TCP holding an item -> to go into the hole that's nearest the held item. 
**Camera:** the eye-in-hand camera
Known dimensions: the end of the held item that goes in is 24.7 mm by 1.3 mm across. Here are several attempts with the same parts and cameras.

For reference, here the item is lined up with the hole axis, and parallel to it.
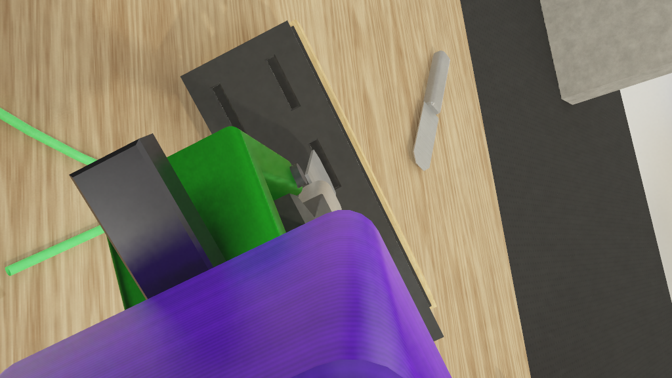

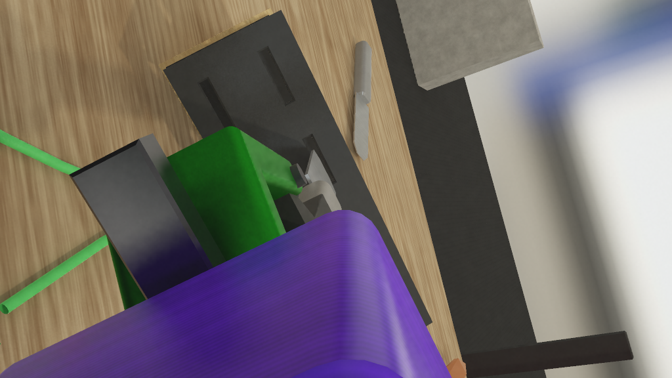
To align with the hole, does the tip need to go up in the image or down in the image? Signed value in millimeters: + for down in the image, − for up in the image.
-3.8
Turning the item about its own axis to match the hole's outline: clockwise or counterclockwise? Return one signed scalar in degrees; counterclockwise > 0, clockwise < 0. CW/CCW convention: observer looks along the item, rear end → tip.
0
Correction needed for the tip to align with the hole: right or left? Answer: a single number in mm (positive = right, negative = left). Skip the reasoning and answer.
-1.7
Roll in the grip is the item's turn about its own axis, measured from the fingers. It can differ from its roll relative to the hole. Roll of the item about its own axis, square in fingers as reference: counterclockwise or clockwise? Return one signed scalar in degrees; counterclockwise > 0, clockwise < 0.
0
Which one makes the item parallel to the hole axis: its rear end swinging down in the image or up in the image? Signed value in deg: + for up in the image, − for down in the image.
-1
